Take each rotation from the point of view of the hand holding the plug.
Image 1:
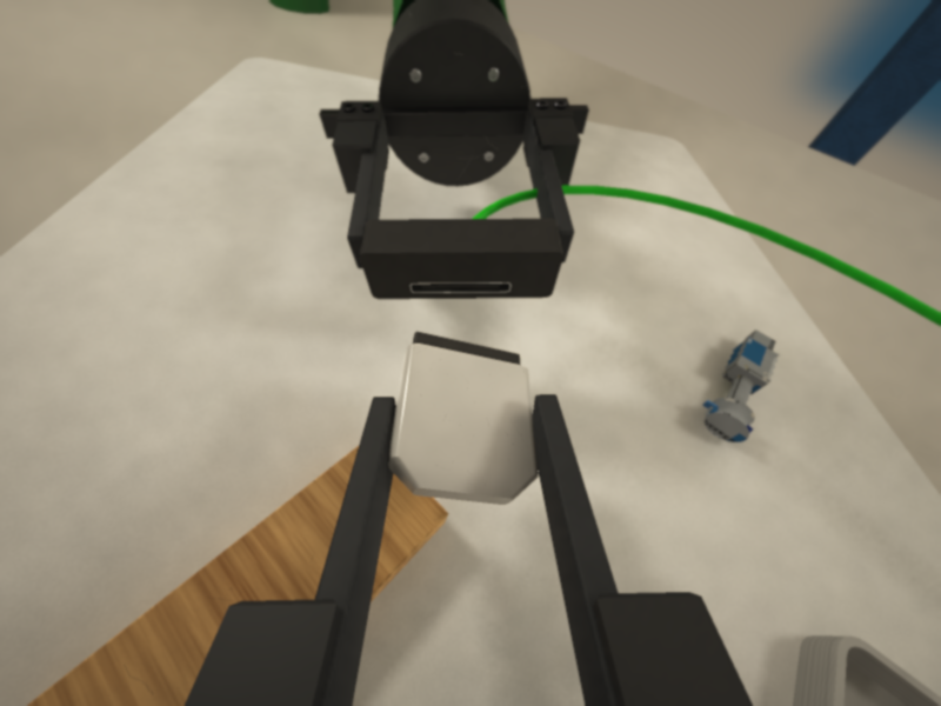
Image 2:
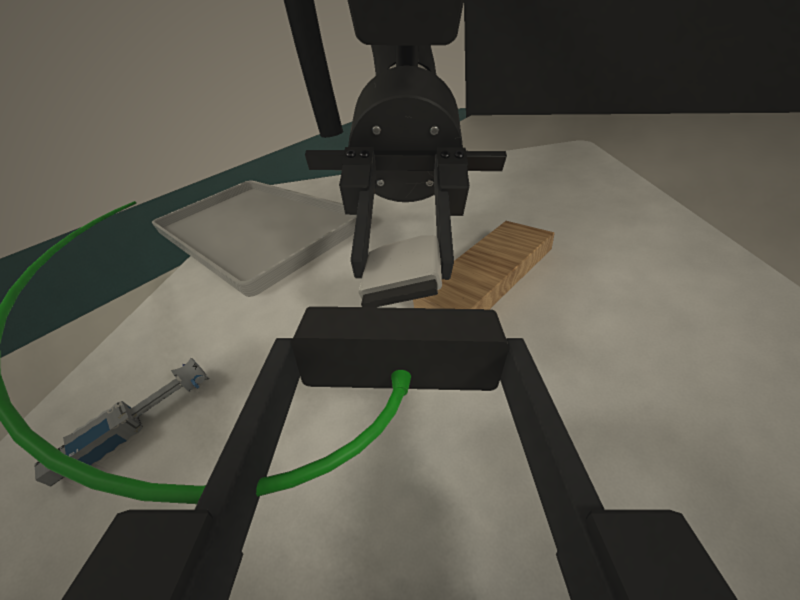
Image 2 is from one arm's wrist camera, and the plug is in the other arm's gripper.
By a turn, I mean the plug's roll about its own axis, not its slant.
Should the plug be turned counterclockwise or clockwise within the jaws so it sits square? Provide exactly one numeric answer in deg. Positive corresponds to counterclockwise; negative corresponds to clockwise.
18
